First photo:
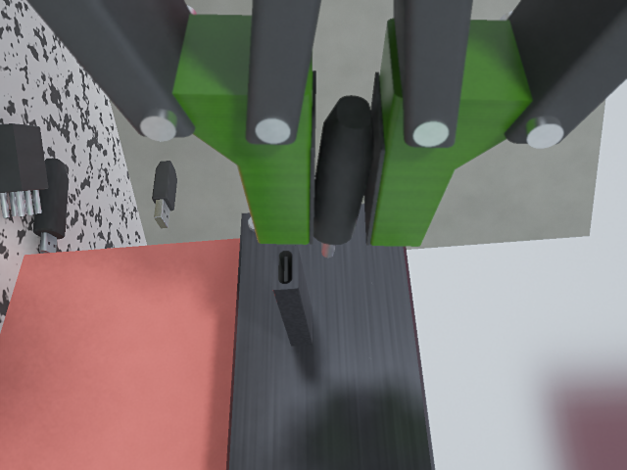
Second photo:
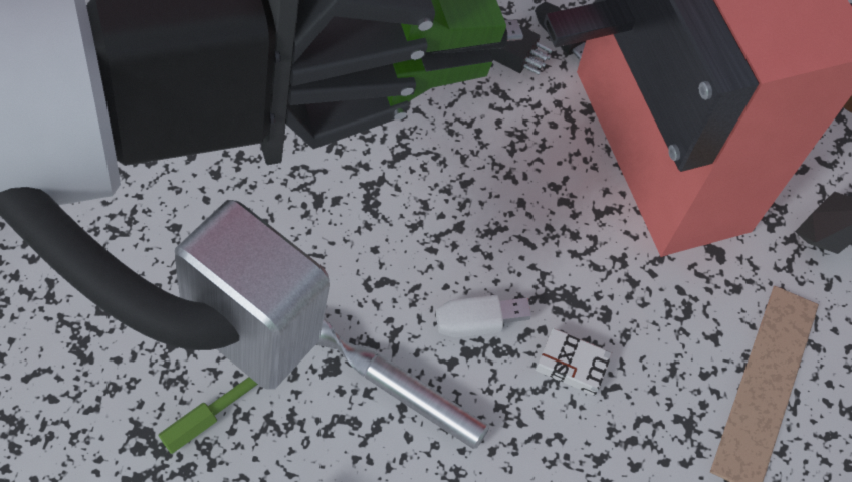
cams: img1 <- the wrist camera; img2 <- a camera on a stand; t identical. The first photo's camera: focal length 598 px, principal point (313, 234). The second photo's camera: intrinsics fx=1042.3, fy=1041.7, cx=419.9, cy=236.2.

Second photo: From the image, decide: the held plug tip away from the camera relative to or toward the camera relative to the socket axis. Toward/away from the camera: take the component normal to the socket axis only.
Toward
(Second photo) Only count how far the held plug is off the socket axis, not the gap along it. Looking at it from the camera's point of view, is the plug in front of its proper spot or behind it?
front
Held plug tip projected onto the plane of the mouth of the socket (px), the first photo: (333, 278)
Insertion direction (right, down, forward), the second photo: [0.95, -0.25, 0.17]
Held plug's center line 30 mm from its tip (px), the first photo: (349, 135)
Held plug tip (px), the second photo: (519, 29)
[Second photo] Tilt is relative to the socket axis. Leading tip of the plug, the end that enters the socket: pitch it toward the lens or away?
Toward the lens
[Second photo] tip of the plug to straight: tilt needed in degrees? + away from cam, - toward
-9°
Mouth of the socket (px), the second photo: (550, 30)
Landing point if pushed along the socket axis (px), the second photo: (559, 20)
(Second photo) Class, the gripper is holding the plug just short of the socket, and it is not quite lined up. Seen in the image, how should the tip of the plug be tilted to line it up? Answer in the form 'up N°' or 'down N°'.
up 7°
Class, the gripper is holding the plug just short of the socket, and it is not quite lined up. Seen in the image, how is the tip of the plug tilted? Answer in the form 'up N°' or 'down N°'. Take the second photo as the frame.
down 7°
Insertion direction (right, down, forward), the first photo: [0.10, 0.57, 0.82]
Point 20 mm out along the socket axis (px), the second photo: (498, 42)
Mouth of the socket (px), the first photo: (285, 266)
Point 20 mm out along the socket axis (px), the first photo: (271, 214)
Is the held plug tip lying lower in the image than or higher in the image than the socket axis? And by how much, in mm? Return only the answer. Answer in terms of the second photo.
Higher, 2.8 mm
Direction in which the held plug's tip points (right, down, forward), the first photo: [-0.10, 0.58, 0.81]
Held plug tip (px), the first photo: (327, 241)
